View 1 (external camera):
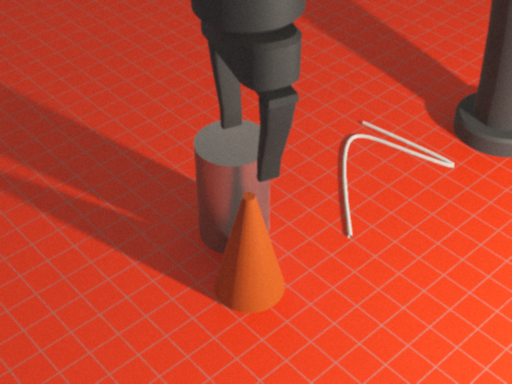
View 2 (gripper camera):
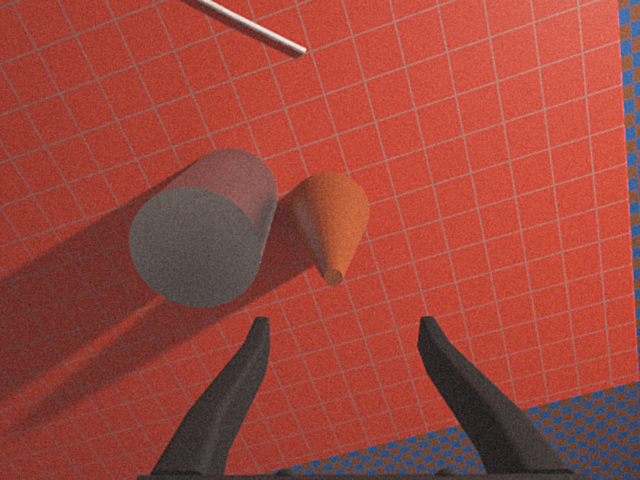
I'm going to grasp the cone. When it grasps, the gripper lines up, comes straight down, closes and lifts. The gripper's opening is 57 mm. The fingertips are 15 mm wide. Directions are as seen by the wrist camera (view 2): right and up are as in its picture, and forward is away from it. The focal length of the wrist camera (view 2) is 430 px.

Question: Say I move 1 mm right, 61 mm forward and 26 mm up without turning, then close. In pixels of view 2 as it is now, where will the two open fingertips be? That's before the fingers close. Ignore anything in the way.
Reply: [286, 259] and [394, 259]

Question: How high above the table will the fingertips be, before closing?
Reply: 76 mm

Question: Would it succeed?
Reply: Yes

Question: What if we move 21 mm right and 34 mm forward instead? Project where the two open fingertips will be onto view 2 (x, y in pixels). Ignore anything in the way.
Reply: [324, 317] and [447, 317]

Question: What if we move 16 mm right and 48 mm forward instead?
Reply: [313, 312] and [428, 312]

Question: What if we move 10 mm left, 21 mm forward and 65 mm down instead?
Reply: [252, 471] and [383, 471]

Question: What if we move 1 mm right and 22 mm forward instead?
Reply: [279, 321] and [409, 321]
